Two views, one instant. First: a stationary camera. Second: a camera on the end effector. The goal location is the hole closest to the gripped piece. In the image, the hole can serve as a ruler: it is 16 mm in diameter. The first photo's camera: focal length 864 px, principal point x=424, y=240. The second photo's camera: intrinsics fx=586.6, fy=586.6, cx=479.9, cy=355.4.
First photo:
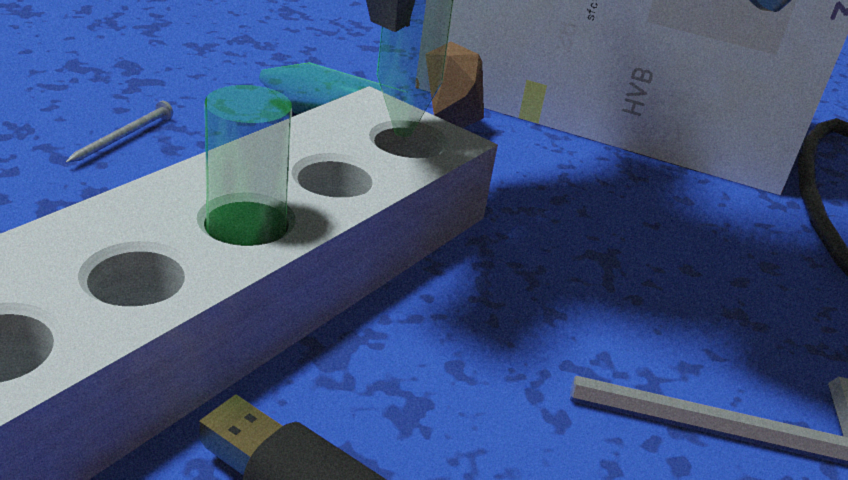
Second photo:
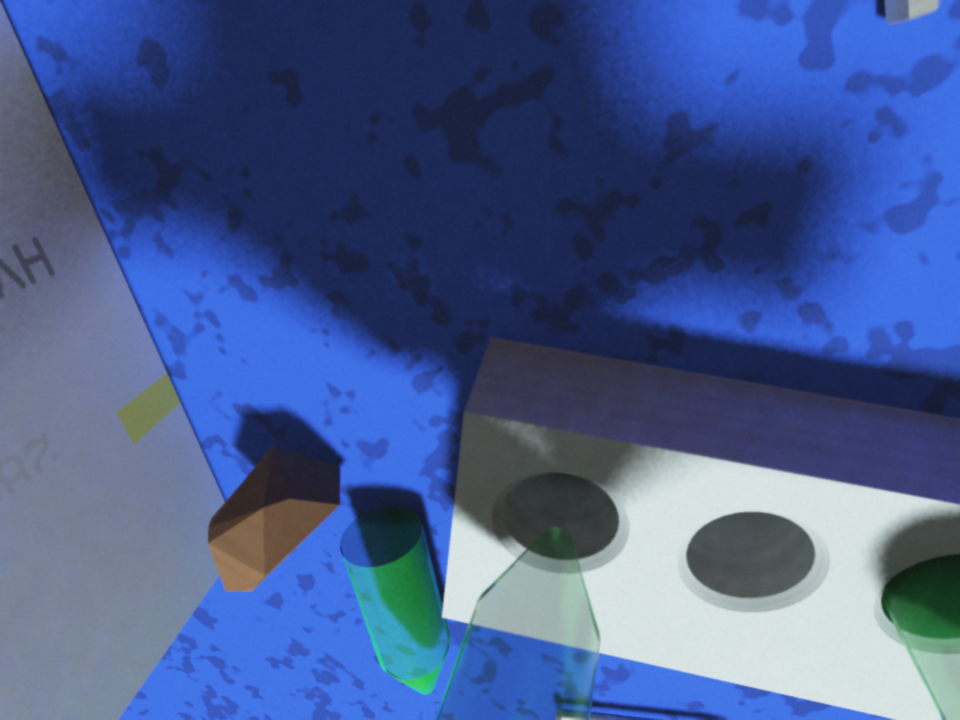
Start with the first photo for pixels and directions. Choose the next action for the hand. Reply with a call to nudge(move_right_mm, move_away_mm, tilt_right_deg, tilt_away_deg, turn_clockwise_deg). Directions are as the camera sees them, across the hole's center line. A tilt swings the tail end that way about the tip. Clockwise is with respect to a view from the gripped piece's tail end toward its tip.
nudge(1.5, -0.9, 1, -8, 0)
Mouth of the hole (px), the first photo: x=408, y=138
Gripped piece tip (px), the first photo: x=402, y=134
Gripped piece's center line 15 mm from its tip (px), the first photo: x=410, y=71
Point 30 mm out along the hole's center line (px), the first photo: x=425, y=14
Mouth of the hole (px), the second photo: x=559, y=525
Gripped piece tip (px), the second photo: x=558, y=536
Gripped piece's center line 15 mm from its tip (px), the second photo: x=533, y=636
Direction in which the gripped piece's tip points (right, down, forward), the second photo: [0.29, -0.53, 0.80]
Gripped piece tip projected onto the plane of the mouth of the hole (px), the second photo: x=558, y=534
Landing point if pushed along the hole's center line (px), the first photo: x=402, y=136
